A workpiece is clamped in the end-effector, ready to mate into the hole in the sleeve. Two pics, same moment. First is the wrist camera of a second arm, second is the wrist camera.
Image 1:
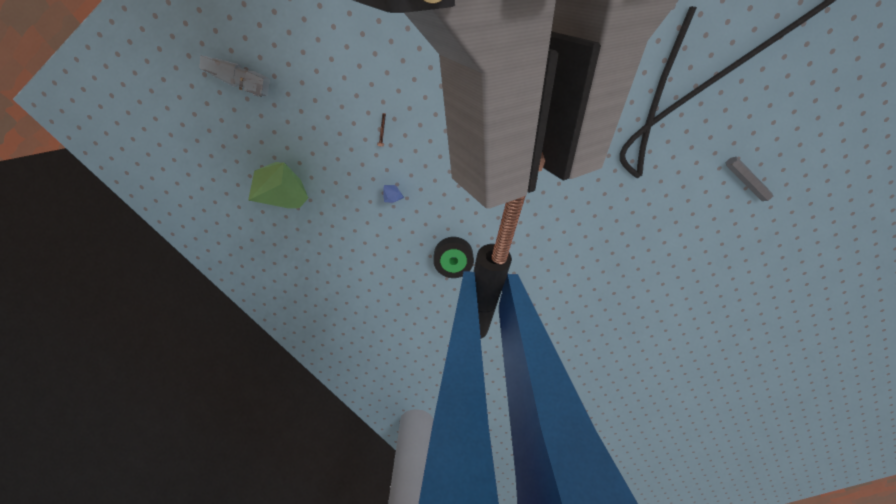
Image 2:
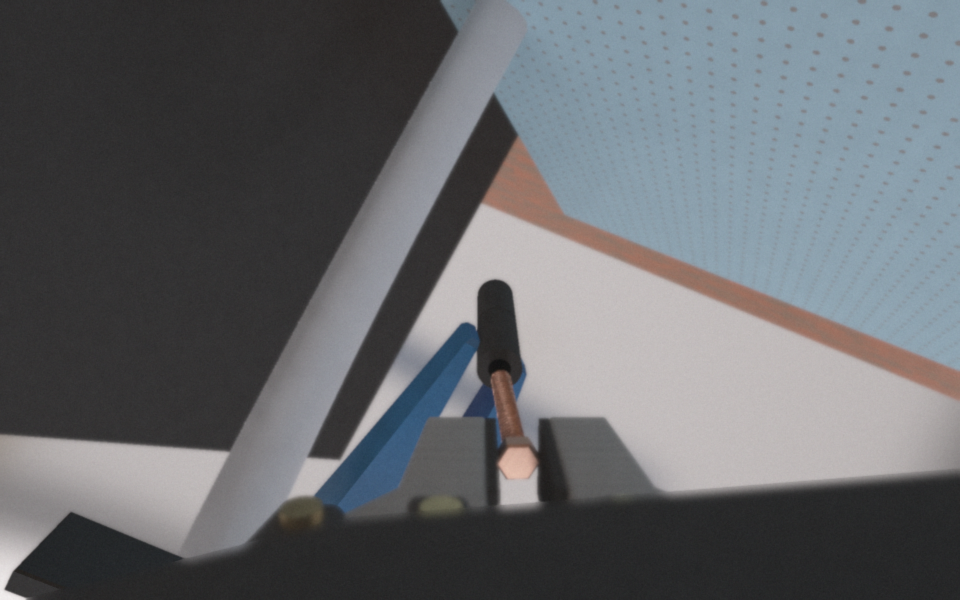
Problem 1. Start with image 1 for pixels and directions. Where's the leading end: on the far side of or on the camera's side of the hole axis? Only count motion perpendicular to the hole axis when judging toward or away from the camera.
camera's side
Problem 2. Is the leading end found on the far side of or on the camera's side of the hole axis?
camera's side
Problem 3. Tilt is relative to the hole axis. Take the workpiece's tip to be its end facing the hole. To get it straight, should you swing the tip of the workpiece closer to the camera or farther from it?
farther
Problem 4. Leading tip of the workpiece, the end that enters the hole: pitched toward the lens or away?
Toward the lens
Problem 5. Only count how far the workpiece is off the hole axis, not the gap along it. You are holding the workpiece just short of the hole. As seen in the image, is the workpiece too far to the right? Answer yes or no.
Yes
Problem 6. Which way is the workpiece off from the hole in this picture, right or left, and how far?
Right, 1.3 mm
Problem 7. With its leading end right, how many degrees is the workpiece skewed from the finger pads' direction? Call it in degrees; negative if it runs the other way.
-3
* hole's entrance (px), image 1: [494, 256]
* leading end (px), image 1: [499, 258]
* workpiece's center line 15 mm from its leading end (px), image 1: [511, 214]
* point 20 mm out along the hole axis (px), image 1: [509, 200]
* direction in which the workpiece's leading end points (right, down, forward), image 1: [-0.08, 0.69, 0.72]
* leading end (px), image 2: [500, 378]
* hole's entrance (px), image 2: [499, 369]
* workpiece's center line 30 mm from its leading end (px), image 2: [517, 460]
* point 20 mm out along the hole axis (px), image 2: [502, 424]
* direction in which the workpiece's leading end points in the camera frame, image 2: [-0.06, -0.31, 0.95]
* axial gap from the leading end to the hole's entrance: 0.9 mm
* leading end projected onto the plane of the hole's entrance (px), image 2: [500, 376]
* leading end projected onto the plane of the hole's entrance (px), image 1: [498, 260]
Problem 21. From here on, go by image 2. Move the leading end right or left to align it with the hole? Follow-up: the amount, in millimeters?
left, 0.1 mm
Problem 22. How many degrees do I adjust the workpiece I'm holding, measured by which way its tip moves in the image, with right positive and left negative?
4°
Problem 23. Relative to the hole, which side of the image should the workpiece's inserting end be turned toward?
Right
